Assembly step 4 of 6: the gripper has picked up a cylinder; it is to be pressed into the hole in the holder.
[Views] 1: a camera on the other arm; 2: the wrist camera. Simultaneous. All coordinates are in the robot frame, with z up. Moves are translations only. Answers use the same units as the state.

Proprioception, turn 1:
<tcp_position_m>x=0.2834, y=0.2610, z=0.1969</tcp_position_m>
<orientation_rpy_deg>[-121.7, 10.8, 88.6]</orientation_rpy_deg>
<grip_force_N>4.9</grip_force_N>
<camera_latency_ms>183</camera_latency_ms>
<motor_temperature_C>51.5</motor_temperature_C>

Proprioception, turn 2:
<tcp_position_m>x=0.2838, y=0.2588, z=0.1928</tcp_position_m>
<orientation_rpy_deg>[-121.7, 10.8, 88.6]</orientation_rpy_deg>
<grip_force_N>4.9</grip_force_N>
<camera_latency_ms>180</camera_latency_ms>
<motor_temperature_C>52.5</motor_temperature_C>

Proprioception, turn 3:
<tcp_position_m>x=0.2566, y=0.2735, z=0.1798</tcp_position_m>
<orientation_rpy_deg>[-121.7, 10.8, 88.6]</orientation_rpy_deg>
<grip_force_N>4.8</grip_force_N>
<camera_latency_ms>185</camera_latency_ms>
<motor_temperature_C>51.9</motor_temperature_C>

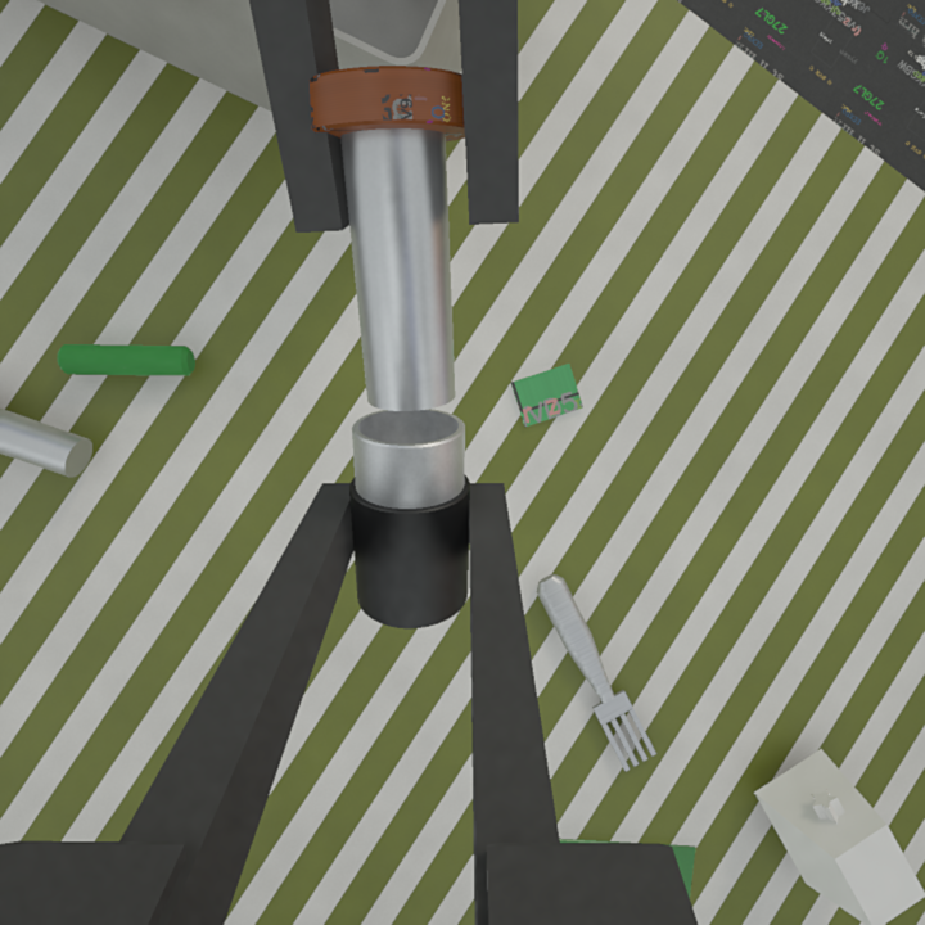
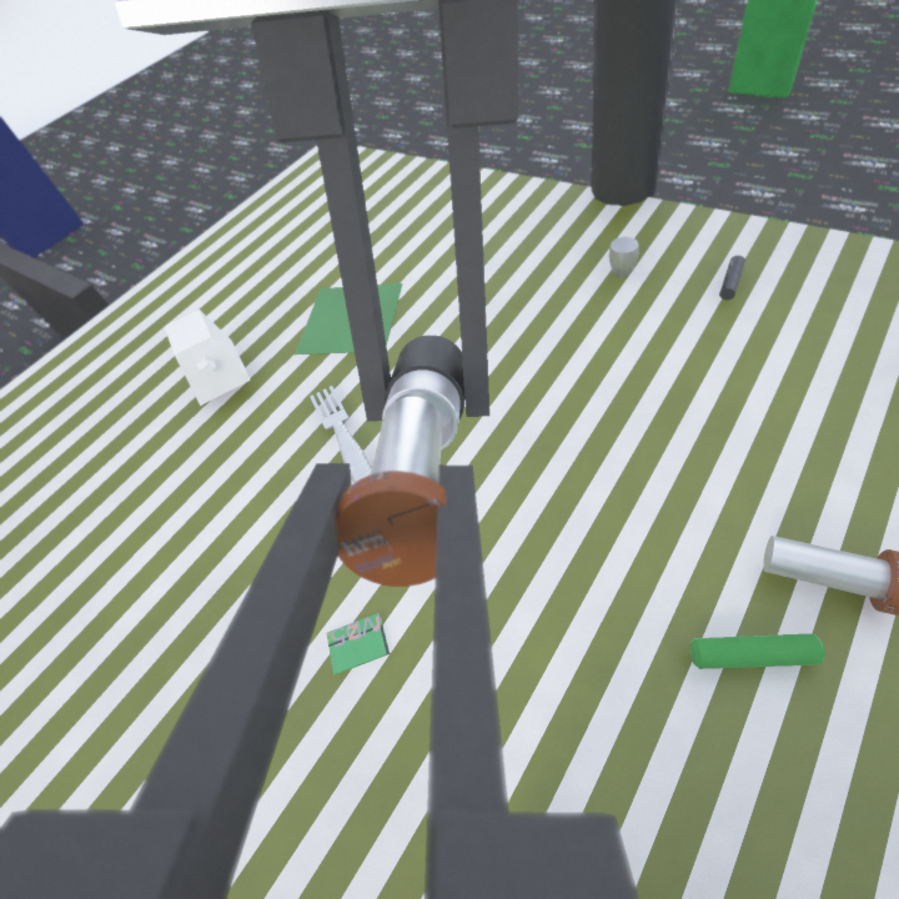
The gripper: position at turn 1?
x=0.2834, y=0.2610, z=0.1969
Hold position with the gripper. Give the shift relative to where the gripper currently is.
x=0.0000, y=0.0000, z=0.0000
